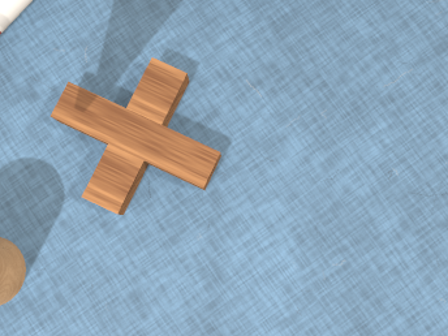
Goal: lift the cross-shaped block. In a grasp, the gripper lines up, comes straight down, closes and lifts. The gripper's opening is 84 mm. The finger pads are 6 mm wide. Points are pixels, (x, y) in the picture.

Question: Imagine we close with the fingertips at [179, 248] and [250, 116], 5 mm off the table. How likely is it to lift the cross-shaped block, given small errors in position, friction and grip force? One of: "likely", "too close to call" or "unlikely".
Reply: too close to call
